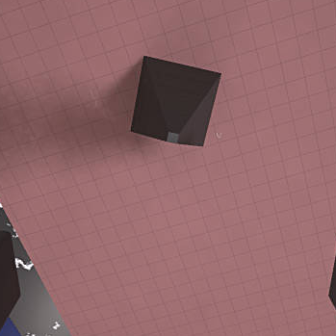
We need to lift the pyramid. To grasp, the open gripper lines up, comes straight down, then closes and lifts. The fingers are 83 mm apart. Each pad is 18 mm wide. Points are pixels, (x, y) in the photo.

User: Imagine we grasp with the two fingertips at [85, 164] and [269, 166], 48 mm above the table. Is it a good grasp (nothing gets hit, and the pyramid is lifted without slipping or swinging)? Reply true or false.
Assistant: false
